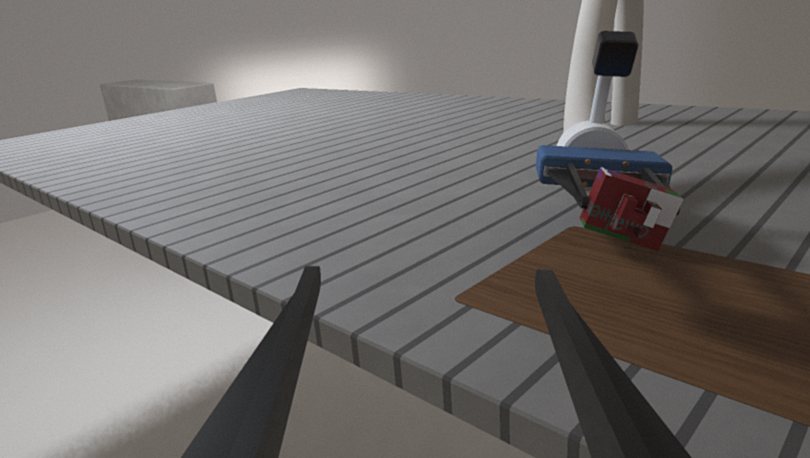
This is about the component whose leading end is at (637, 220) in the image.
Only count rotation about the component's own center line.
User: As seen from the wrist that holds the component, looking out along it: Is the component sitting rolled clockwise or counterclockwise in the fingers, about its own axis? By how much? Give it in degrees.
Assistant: counterclockwise, 14.3°
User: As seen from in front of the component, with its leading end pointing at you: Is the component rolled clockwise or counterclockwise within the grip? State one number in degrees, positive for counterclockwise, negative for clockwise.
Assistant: -14.3
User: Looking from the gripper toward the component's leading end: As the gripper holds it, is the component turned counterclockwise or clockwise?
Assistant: counterclockwise
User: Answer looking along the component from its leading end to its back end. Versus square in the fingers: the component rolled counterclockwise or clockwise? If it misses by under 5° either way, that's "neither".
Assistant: clockwise
